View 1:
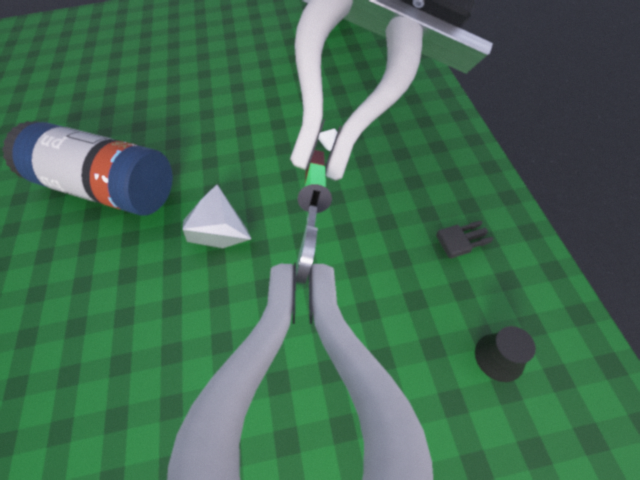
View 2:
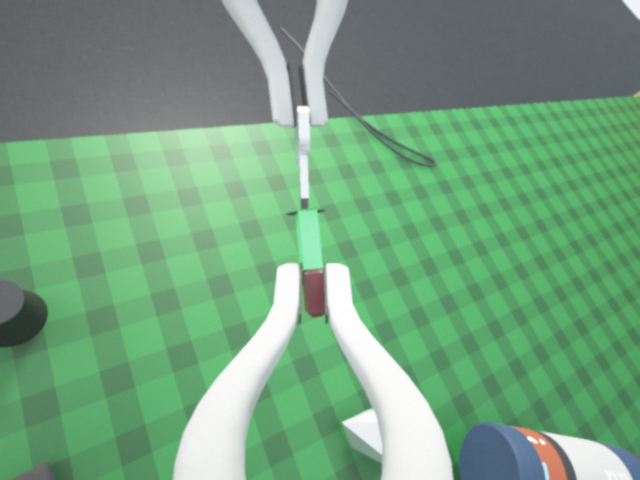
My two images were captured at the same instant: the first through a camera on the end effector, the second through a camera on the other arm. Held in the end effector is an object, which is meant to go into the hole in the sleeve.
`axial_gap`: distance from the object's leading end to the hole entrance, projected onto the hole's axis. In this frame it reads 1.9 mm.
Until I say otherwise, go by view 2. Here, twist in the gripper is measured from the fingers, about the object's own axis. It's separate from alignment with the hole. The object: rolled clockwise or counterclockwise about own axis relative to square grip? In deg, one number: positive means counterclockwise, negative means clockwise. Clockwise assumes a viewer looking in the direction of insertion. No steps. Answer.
-11
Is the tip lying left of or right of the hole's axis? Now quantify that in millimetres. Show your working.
Tip at (304, 208), hole at (305, 212)
Gap along the axis ≈ 1.9 mm
Pushed straight in, it lands at (304, 213)
Its miss has a component of 1.2 px left
Scale that way ≈ 2.82 px/mm
Offset = 1.2 / 2.82 = 0.4 mm
=> Left, 0.4 mm
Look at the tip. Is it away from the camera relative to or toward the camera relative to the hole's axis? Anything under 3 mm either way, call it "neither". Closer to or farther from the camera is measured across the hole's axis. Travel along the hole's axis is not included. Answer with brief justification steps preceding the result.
View 2: tip at (304, 208), hole at (305, 212)
View 1: tip at (312, 209), hole at (314, 199)
Let g be the gap along the axis, d the offset away from view 2's camera, and s the offset to the right in view 2
s ≈ -0.4 mm
In view 2 it looks 1.5 mm out along the axis: 0.99 g - 0.12 d = 1.5
In view 1 it looks 4.2 mm out along the axis: 0.52 g + 0.8 d - 0.3 s = 4.2
Solving: g = 2.0 mm, d = 3.8 mm
=> Away
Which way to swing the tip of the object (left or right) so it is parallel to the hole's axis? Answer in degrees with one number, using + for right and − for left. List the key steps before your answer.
Tip at (304, 208)
30 mm back along its center line: (301, 129)
If it were straight, that would be at (296, 126)
The difference has a component of 4.8 px right
At about 2.73 px/mm, that's 4.8 / 2.73 = 1.8 mm
Its back end leans asin(1.8 / 30) = 3° that way, so its tip points left
=> 3
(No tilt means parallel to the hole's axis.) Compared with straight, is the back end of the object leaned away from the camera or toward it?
Away from the camera
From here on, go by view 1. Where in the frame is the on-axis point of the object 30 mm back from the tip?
(304, 261)
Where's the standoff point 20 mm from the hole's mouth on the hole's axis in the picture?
(314, 227)
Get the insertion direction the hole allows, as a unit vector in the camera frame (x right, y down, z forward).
[-0.01, -0.60, 0.80]
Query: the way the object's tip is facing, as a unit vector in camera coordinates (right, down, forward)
[0.07, -0.65, 0.76]
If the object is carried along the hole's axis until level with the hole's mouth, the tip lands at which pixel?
(312, 207)
